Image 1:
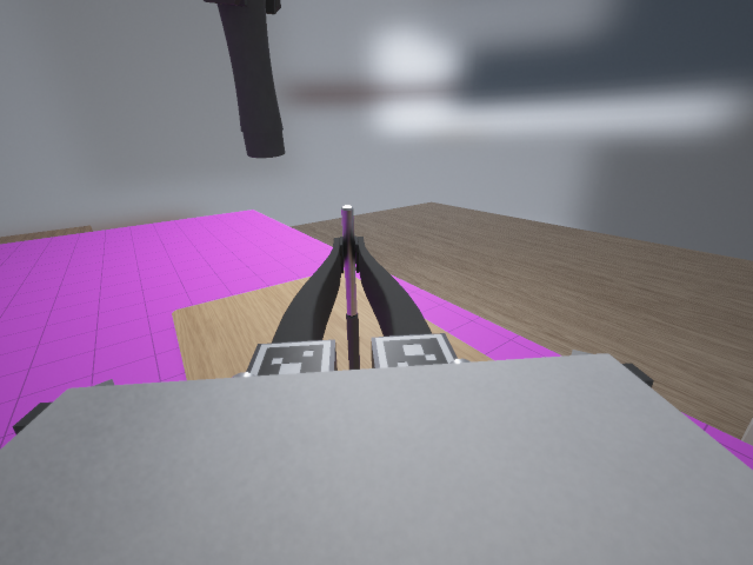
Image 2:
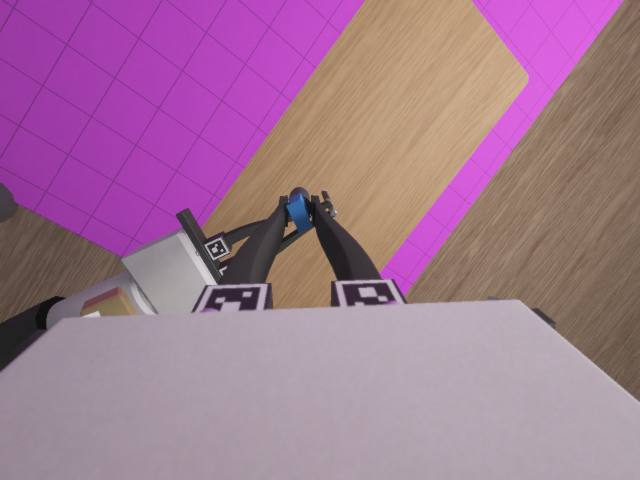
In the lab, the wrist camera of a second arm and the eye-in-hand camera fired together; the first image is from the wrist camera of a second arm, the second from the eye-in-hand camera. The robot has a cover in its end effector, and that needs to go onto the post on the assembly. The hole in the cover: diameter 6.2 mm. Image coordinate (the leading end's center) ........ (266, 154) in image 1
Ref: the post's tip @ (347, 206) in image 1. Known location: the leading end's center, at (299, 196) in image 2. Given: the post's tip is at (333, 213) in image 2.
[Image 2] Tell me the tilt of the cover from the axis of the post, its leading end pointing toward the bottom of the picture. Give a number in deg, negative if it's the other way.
1

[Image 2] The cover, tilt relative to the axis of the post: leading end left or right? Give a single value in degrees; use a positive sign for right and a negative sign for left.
-1

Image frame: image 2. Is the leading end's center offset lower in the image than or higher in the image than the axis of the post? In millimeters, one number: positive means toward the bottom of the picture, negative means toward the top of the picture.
-19

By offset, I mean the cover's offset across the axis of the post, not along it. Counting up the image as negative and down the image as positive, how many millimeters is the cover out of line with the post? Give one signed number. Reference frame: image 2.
-19 mm

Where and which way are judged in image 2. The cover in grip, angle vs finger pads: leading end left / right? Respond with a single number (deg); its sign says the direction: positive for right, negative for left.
0

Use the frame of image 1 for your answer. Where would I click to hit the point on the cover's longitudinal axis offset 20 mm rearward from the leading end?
(256, 92)

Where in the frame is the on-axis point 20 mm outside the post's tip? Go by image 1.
(345, 162)

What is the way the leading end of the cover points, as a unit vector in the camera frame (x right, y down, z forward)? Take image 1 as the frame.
[0.00, 0.85, 0.52]

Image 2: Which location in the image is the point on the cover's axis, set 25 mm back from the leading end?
(299, 202)

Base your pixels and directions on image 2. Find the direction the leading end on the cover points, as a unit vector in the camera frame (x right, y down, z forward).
[-0.07, -0.29, 0.95]

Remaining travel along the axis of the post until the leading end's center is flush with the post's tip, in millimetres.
28 mm

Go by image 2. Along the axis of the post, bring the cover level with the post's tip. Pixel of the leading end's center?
(299, 190)

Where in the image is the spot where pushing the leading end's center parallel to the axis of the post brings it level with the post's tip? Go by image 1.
(278, 224)
